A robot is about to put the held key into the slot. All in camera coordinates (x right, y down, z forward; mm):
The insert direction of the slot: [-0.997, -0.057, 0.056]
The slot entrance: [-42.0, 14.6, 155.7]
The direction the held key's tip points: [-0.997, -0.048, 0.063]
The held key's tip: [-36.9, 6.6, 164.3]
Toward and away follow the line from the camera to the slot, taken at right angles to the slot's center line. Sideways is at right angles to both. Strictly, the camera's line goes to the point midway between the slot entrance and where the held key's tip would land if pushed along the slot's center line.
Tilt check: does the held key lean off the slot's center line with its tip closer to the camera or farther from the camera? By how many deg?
0°

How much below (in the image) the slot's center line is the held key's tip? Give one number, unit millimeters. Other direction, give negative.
-9.0

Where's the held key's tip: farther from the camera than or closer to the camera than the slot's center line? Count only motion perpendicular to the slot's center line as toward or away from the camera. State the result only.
Farther
